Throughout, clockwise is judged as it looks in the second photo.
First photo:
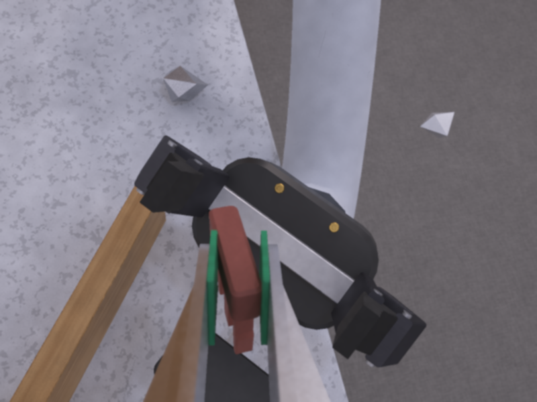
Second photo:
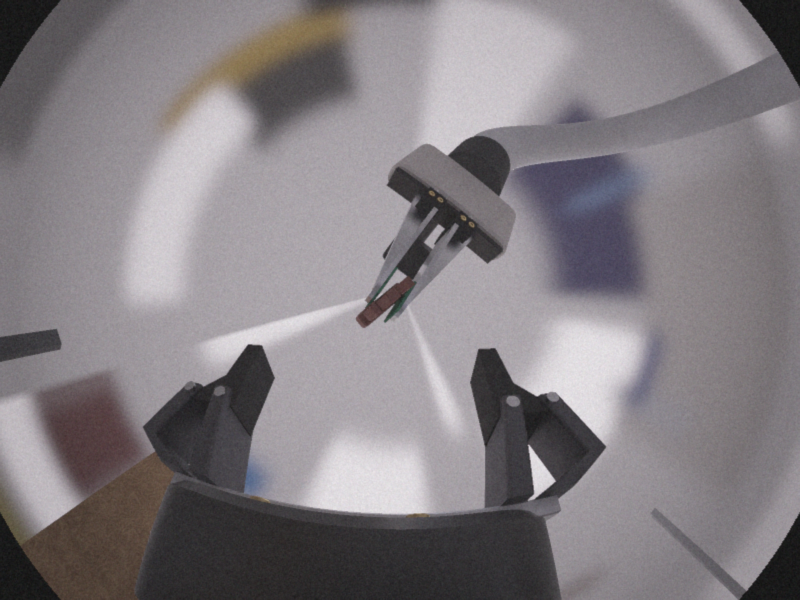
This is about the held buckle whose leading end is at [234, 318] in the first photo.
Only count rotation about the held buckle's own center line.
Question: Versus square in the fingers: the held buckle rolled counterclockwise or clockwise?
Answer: Clockwise

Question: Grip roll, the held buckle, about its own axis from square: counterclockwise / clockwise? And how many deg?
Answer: Clockwise, 14°
